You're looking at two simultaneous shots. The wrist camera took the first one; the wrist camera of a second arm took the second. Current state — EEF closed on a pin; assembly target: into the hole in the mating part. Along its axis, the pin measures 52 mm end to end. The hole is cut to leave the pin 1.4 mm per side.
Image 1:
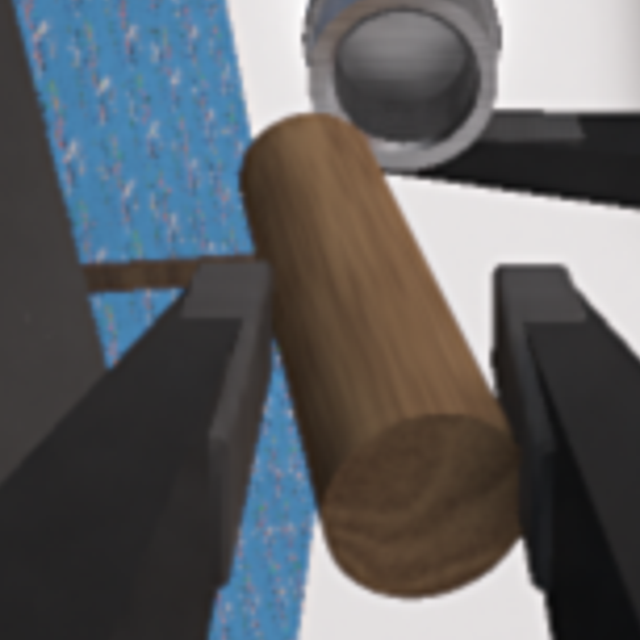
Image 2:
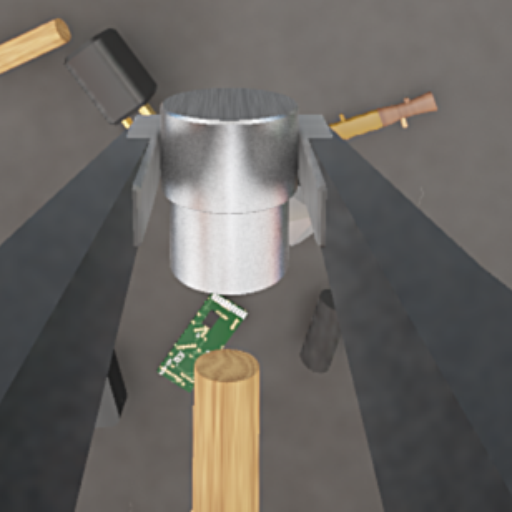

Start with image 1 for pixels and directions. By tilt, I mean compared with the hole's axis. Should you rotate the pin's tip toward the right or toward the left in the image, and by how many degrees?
Toward the right, 11°

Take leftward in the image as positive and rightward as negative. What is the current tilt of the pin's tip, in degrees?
11°

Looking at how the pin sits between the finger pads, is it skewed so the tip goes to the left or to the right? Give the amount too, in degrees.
11 degrees left

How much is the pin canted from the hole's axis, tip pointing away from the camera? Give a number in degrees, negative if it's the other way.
1

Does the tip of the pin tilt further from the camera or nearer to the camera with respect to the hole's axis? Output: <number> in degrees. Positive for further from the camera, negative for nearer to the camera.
1

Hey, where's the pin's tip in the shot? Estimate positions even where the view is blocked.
(308, 177)

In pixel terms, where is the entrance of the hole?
(402, 81)

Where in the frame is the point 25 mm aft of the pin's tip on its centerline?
(352, 300)

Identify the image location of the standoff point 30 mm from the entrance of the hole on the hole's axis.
(405, 189)

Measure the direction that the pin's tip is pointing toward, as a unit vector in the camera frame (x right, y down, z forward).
[-0.20, -0.30, 0.93]

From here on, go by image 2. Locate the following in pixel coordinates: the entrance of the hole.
(229, 259)

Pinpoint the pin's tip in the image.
(226, 365)

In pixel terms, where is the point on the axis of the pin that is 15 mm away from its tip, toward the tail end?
(226, 441)

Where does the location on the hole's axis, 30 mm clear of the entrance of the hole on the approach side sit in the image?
(229, 407)

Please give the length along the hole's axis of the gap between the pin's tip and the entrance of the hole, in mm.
28.6

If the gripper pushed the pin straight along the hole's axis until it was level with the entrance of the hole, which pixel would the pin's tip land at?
(226, 235)

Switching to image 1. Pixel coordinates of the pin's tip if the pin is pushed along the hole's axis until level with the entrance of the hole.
(321, 76)
